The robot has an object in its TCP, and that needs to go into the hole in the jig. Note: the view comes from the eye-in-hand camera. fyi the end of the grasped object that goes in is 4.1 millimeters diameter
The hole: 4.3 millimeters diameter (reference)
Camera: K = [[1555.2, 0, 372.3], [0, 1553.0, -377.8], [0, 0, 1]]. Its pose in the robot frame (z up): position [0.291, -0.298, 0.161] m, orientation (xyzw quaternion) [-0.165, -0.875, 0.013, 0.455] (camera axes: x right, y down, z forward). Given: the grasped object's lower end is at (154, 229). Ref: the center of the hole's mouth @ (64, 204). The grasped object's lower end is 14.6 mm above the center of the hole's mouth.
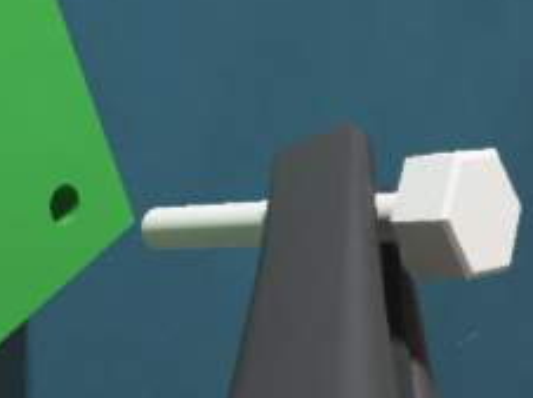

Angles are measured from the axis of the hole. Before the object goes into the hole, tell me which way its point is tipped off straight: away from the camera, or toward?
Away
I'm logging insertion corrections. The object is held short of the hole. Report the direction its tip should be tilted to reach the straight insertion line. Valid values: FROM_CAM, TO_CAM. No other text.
TO_CAM
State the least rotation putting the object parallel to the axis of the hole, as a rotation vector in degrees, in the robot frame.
[-6, 0, 0]
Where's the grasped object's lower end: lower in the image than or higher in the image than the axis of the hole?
Lower
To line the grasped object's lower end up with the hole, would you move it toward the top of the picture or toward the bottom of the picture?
Up
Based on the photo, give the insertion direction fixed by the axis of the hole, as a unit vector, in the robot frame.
[0.00, 0.00, -1.00]
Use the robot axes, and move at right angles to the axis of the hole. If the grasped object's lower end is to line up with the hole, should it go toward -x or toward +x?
-x
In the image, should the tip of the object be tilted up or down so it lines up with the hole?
up
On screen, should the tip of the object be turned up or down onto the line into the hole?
up
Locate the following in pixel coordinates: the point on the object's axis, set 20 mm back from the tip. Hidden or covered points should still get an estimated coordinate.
(290, 222)
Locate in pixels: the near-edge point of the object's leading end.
(139, 228)
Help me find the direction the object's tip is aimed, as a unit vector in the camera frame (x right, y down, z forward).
[-0.75, 0.27, 0.60]
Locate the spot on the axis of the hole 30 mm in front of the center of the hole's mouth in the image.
(265, 217)
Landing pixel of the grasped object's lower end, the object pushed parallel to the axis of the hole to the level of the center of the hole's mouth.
(61, 222)
